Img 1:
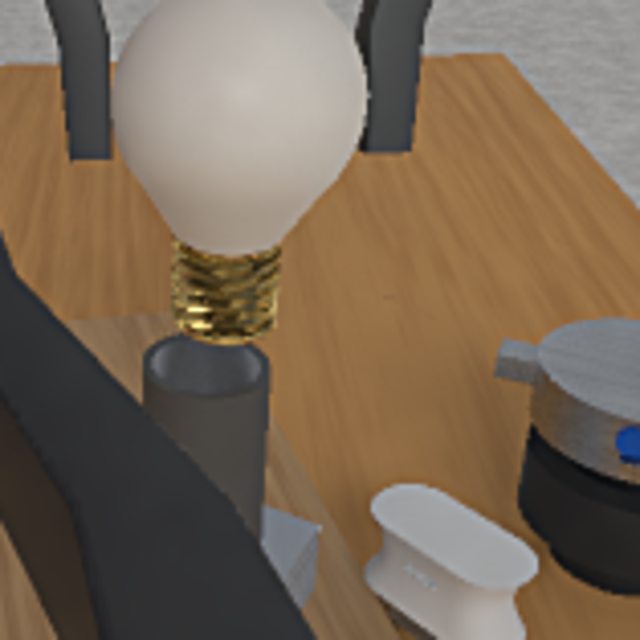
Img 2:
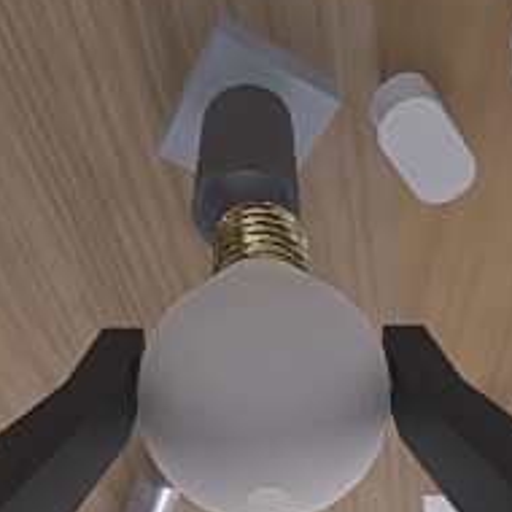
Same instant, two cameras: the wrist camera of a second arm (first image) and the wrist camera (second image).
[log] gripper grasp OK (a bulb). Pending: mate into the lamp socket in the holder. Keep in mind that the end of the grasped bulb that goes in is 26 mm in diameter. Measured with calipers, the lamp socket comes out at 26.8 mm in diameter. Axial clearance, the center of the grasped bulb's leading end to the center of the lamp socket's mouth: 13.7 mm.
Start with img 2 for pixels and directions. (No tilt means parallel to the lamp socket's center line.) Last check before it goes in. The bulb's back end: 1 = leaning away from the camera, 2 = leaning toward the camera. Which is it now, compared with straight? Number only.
1
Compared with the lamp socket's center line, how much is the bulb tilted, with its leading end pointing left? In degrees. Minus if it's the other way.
1
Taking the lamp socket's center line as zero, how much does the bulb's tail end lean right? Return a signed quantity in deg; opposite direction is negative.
1
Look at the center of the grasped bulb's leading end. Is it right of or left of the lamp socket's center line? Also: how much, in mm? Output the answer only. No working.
Right, 3.7 mm
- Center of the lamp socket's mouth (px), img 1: (205, 363)
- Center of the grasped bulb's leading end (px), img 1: (222, 318)
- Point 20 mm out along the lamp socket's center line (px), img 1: (207, 295)
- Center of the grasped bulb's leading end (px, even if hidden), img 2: (259, 238)
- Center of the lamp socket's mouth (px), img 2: (246, 211)
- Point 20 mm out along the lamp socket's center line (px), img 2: (245, 248)
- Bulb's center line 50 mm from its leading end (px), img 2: (263, 365)
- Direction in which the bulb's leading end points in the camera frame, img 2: [-0.03, -0.70, 0.72]
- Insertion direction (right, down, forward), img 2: [-0.02, -0.65, 0.76]
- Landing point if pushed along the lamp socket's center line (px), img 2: (258, 213)
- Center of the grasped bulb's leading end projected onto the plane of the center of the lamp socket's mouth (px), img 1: (220, 365)
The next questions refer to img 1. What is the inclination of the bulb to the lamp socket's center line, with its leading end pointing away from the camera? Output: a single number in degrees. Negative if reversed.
4
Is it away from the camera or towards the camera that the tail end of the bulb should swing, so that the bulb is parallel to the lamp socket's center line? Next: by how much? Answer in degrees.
Away, 4 degrees
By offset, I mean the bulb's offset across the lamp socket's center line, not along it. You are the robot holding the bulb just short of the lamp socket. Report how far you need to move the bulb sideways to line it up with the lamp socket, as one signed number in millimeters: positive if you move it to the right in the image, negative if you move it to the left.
-3.7 mm
